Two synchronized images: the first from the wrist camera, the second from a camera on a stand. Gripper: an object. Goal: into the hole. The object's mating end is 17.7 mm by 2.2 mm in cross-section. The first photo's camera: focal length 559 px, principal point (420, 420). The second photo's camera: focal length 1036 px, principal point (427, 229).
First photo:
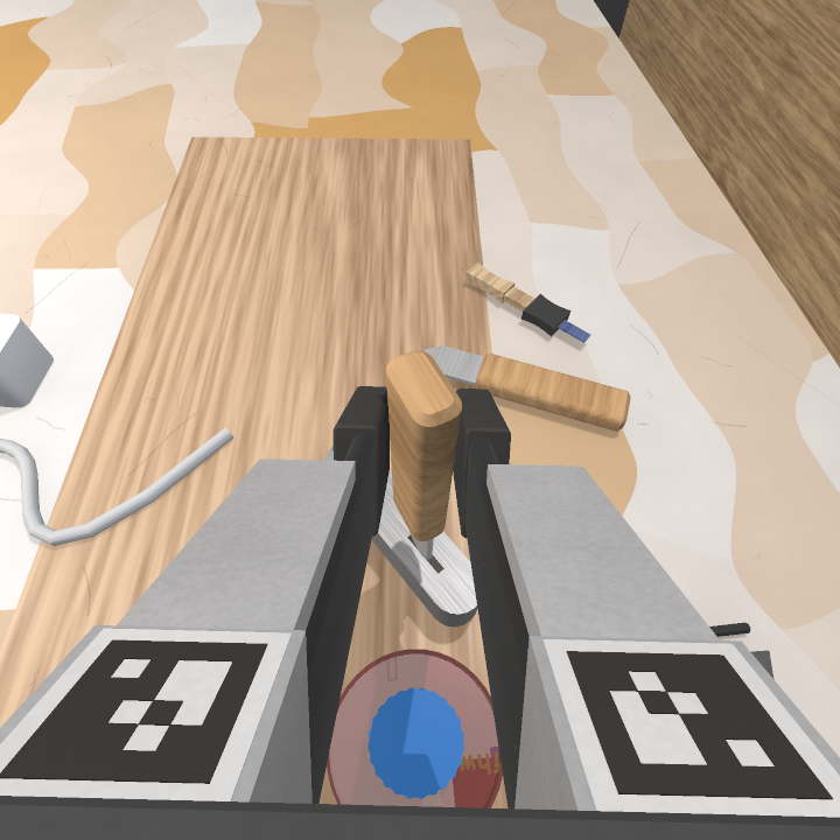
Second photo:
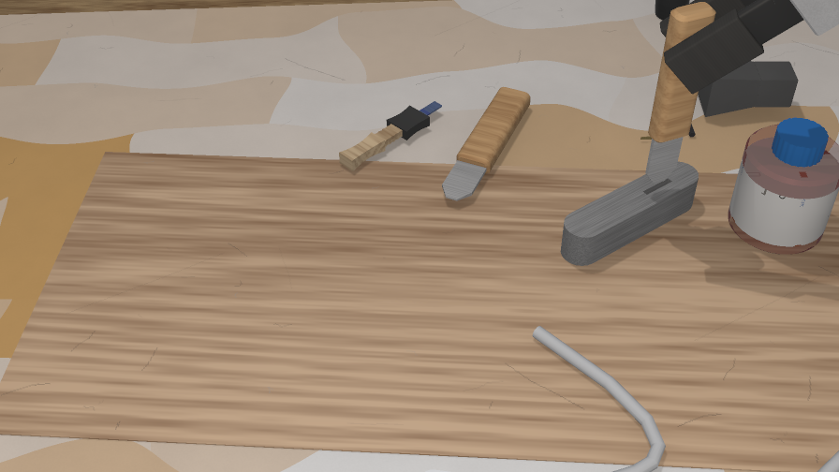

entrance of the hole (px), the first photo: (425, 552)
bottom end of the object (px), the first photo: (417, 545)
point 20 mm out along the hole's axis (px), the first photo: (426, 533)
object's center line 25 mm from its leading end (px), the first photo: (418, 520)
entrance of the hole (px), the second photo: (657, 186)
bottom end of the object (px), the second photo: (658, 181)
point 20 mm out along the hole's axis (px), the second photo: (663, 157)
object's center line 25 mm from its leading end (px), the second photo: (666, 144)
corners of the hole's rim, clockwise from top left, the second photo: (642, 191), (668, 178), (672, 181), (646, 194)
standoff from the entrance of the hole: 6.0 mm
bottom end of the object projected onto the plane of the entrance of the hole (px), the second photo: (656, 190)
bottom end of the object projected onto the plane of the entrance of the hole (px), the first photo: (417, 551)
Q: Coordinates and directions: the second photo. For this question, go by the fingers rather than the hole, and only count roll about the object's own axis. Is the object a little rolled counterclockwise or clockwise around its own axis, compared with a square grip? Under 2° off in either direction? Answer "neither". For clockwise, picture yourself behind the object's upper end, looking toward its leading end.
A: counterclockwise
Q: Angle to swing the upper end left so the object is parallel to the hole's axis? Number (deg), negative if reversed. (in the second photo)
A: 0
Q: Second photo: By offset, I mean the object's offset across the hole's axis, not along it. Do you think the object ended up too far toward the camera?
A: Yes
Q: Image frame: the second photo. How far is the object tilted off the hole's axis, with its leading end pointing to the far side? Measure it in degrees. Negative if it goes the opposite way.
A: 0
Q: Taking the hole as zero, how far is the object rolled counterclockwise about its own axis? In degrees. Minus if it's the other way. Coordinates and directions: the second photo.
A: -12
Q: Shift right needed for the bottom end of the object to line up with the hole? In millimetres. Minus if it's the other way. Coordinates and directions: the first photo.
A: +3.2
